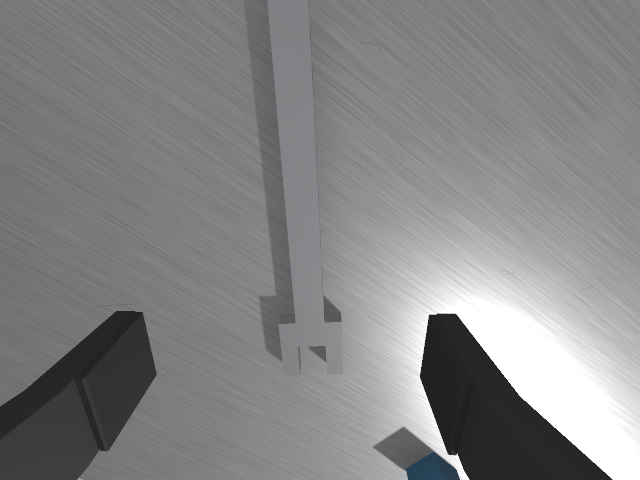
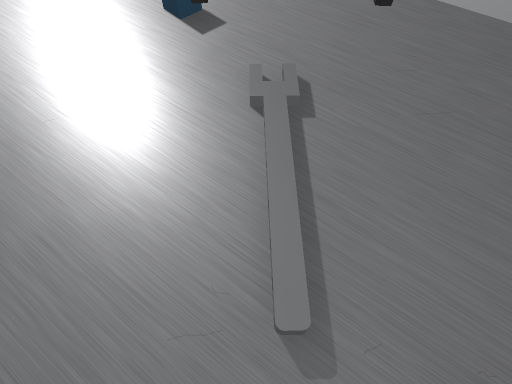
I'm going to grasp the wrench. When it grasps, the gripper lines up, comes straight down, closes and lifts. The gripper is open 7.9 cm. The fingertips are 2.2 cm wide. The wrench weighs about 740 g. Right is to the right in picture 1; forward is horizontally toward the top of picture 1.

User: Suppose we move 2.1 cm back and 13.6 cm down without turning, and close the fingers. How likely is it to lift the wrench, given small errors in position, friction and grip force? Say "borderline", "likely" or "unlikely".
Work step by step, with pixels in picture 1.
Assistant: Open fingertips: (251, 240) and (364, 240)
Their height above the table: 1.7 cm
Way in: clear.
Between the pads: nothing. They close 0.4 cm short of it.
Answer: unlikely

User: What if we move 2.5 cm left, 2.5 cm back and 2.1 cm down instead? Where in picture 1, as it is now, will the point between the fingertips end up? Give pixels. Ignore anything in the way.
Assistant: (228, 362)

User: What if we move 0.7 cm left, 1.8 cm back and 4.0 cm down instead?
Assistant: (281, 317)
